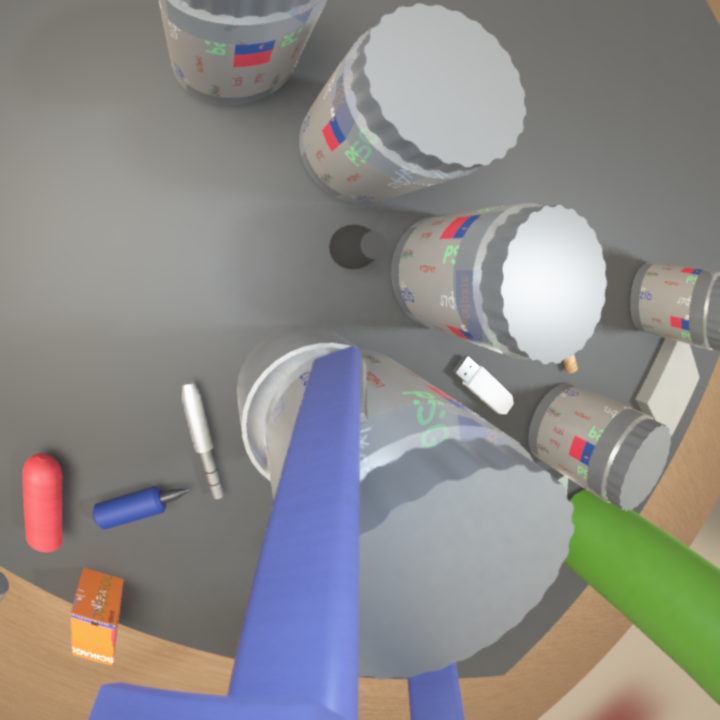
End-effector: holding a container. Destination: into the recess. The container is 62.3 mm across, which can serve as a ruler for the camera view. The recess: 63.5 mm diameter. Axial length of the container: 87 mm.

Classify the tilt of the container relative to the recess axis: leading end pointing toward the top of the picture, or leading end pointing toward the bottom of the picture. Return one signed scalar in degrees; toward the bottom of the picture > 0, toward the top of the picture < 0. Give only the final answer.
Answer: +1
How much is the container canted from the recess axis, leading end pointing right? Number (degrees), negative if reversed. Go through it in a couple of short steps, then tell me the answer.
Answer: Leading end at (346, 428)
50 mm back along its center line: (393, 500)
If it were straight, that would be at (403, 499)
The difference has a component of 9.4 px left
At about 3.48 px/mm, that's 9.4 / 3.48 = 2.7 mm
Its back end leans asin(2.7 / 50) = 3° that way, so its leading end points right
Final answer: +3
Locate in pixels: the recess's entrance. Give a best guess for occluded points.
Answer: (324, 424)
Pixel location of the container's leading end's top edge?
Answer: (345, 353)
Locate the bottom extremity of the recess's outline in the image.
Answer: (327, 489)
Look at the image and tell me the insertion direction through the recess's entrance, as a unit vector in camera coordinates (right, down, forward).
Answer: [-0.34, -0.25, 0.91]
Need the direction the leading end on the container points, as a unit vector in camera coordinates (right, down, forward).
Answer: [-0.29, -0.25, 0.93]
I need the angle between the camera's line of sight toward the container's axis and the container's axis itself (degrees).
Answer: 28°
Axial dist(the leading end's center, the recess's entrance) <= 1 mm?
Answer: no
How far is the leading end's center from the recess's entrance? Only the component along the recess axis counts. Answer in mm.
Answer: 12.2 mm
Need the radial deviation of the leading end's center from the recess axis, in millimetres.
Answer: 6.1 mm
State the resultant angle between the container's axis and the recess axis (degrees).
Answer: 3°
